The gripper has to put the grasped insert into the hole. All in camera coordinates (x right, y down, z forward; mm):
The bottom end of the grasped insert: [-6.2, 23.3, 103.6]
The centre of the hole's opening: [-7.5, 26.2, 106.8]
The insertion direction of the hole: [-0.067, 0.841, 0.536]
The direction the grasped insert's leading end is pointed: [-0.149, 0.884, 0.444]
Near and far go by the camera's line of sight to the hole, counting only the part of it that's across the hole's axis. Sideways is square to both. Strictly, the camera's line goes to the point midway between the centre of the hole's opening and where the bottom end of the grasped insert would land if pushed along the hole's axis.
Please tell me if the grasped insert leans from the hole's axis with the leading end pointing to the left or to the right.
Left
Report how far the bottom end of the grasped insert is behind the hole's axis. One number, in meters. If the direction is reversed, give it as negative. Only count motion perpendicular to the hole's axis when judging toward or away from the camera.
-0.0012
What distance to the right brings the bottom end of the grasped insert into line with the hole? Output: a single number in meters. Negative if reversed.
-0.0010
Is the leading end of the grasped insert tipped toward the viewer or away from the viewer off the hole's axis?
Toward
